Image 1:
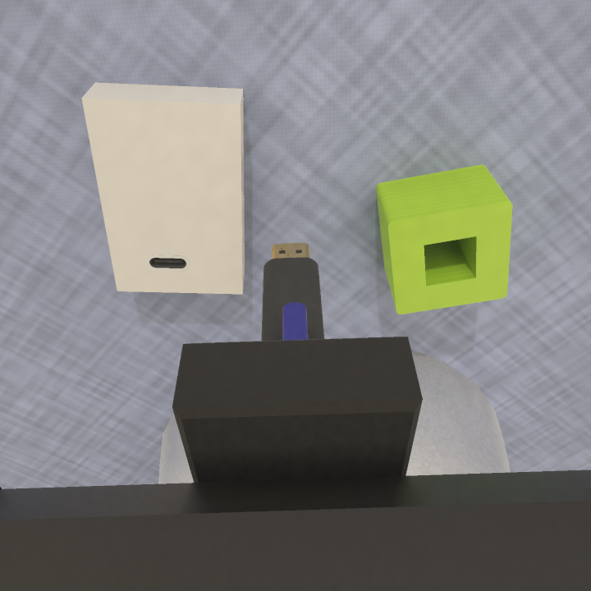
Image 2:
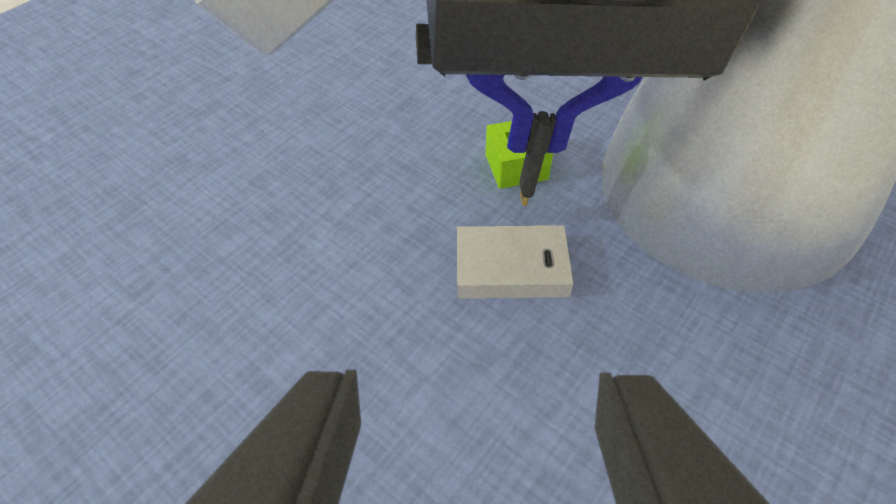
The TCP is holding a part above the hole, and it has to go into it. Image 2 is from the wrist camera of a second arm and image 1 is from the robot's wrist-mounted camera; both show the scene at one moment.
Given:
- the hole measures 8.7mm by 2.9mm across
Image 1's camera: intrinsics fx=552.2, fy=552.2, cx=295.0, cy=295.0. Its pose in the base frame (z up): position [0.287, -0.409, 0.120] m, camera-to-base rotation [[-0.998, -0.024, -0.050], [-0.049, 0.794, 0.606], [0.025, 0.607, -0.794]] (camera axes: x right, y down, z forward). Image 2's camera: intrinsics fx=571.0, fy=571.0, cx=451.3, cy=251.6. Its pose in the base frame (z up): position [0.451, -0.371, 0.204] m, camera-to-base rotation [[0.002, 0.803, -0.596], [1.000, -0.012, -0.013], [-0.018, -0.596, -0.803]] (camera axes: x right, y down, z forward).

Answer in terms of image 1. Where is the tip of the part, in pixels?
[290, 247]

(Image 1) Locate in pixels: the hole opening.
[168, 263]

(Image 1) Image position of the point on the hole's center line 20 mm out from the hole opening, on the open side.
[152, 316]

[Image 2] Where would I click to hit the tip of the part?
[523, 199]

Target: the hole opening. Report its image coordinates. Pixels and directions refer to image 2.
[548, 258]

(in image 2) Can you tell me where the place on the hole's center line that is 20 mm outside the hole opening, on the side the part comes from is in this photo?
[554, 228]

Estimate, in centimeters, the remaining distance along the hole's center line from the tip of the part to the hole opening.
0.5 cm

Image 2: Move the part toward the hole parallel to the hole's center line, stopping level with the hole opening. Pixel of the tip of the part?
[522, 206]

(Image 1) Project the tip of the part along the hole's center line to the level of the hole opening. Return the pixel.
[290, 235]

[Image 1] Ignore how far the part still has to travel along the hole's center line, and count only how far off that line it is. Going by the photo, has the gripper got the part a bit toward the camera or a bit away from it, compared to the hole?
A bit toward the camera, 12 mm.

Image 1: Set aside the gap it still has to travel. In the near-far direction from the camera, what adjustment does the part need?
Move it farther from the camera.

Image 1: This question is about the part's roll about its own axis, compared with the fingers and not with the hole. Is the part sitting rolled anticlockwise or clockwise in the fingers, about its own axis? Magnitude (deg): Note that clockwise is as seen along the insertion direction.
0°

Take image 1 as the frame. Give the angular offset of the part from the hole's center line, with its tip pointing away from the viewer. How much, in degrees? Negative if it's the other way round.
-5

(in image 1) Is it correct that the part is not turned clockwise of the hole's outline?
Yes

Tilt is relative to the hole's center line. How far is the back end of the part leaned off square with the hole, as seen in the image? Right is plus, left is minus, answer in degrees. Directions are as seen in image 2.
5°

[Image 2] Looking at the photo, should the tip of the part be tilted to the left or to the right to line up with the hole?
To the right.
